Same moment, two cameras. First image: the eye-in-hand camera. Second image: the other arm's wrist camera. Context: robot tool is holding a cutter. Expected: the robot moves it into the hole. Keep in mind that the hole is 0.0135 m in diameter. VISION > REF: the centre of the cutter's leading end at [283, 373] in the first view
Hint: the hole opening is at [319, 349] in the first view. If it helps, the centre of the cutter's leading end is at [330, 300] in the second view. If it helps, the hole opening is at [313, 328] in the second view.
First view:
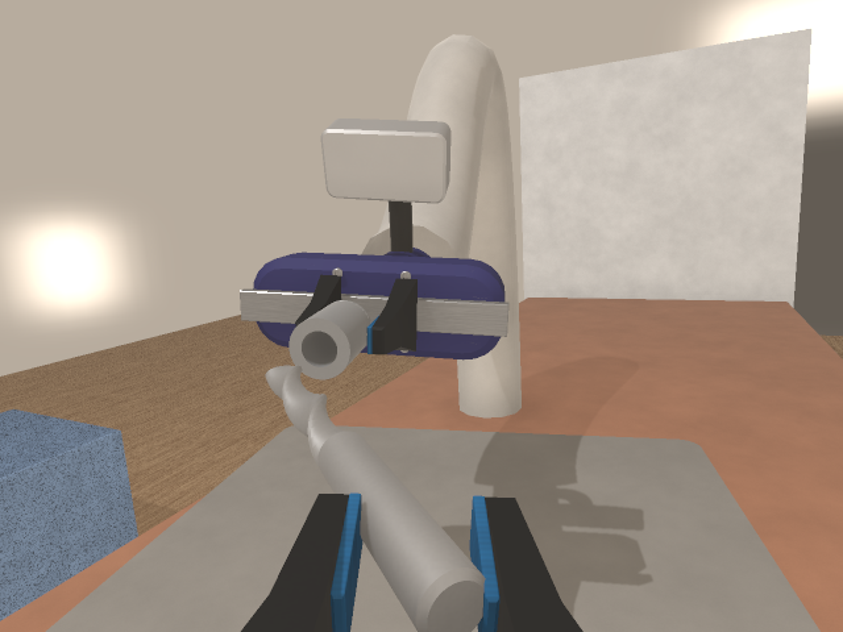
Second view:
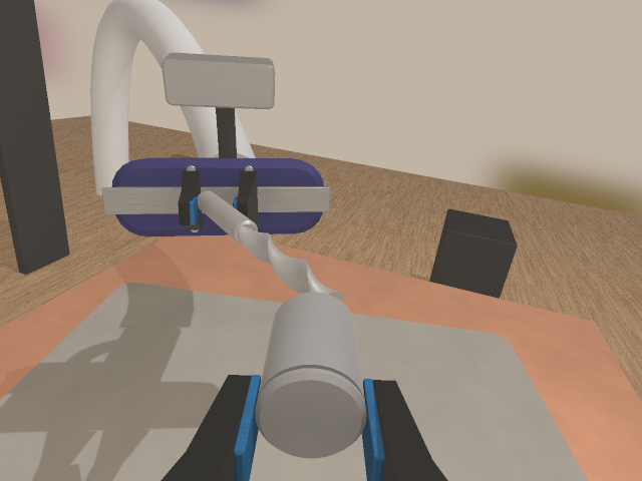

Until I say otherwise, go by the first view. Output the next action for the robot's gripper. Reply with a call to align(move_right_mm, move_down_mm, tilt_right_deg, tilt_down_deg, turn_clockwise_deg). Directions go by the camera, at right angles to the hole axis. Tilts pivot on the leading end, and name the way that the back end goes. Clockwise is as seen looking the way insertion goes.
align(5.2, -2.4, -35, 1, 0)
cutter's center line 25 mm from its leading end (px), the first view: [301, 398]
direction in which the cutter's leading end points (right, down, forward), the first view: [-0.43, -0.18, 0.89]
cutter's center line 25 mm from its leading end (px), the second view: [291, 268]
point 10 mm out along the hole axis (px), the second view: [314, 309]
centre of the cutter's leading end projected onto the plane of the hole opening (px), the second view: [331, 336]
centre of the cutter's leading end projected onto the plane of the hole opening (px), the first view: [305, 354]
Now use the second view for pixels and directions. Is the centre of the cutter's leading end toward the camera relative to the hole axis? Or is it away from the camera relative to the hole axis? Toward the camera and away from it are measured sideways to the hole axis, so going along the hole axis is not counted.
away
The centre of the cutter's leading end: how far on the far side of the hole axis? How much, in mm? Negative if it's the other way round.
+2.7
